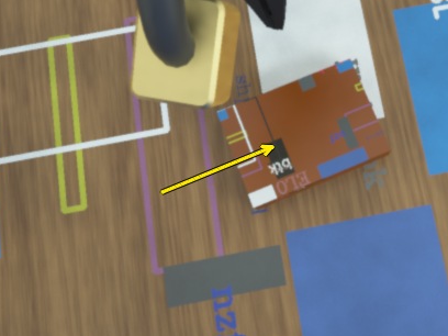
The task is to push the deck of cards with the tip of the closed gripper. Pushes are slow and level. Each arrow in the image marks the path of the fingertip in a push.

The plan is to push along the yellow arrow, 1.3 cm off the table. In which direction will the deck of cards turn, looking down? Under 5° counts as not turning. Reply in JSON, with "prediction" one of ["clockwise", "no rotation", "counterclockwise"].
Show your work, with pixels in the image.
The push goes from (162, 192) to (271, 147).
In the image, it goes mostly right.
The center of mass is at (304, 133).
The push's line passes through the center of mass.
Pushing right, through the center of mass, slides it with almost no turn.
Answer: {"prediction": "no rotation"}
